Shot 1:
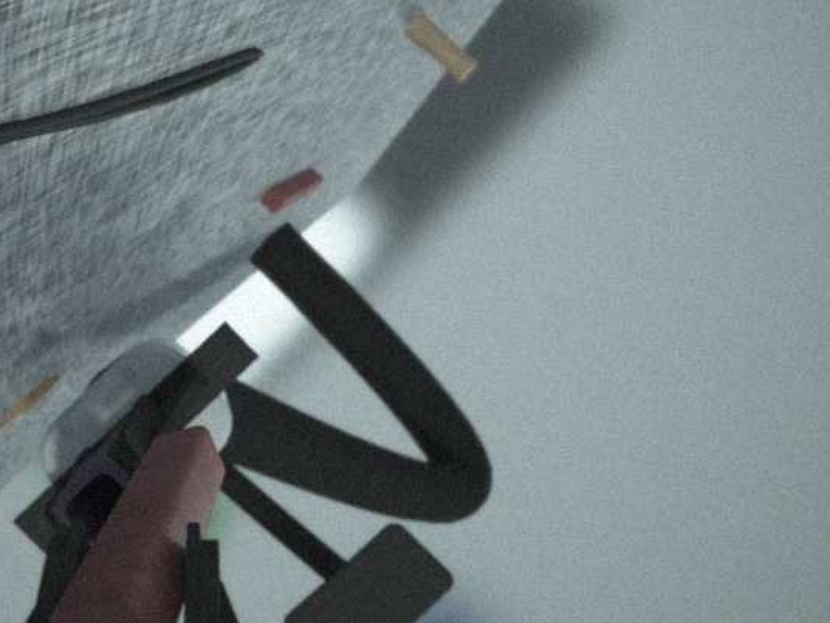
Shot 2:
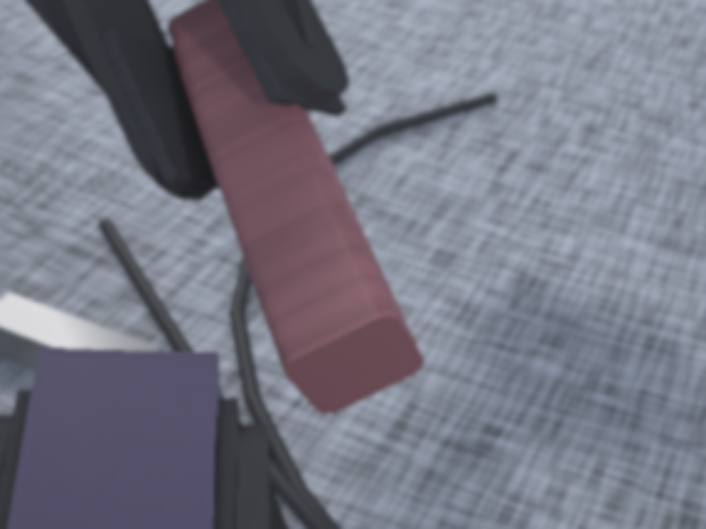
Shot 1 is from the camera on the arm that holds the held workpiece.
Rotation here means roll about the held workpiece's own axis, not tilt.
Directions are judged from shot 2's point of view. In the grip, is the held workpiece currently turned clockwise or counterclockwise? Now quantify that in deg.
Clockwise, 21 deg

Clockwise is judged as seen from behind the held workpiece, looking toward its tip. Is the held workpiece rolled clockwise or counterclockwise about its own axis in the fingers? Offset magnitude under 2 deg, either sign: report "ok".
Counterclockwise

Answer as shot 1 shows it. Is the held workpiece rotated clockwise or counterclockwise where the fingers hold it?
Counterclockwise

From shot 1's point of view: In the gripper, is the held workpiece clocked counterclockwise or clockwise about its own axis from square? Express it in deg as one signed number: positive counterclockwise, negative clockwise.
21
